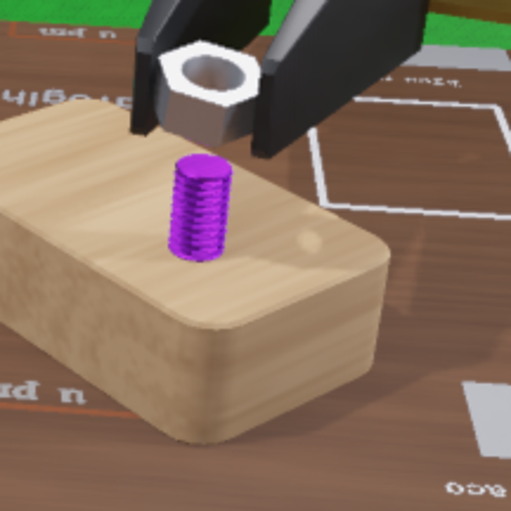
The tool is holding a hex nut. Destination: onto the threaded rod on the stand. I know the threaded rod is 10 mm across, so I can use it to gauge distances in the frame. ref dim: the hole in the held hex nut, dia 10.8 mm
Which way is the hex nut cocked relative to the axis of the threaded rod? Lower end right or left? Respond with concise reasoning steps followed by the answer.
Lower end at (203, 116)
10 mm back along its center line: (215, 65)
If it were straight, that would be at (209, 59)
The difference has a component of 6.4 px right
At about 6.25 px/mm, that's 6.4 / 6.25 = 1.0 mm
Its top leans asin(1.0 / 10) = 6° that way, so its lower end points left
Answer: left
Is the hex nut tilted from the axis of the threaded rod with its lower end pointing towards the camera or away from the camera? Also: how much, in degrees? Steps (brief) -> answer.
If it were straight, the hex nut would be seen about 66° from end-on
It's seen about 57° from end-on
Its top leans 66 - 57 = 9° towards the camera, so its lower end points away from the camera
Answer: away, 9 degrees
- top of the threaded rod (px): (204, 165)
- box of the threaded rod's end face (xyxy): [175, 153, 232, 178]
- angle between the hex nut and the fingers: 98 degrees
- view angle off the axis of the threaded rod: 64 degrees
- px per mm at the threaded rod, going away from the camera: 2.6
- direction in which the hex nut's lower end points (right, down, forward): [-0.09, 0.76, 0.65]
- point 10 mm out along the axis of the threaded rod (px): (209, 111)
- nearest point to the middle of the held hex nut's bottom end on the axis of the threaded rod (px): (209, 109)
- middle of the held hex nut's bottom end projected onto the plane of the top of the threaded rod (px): (198, 172)
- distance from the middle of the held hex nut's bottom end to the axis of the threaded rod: 2.9 mm
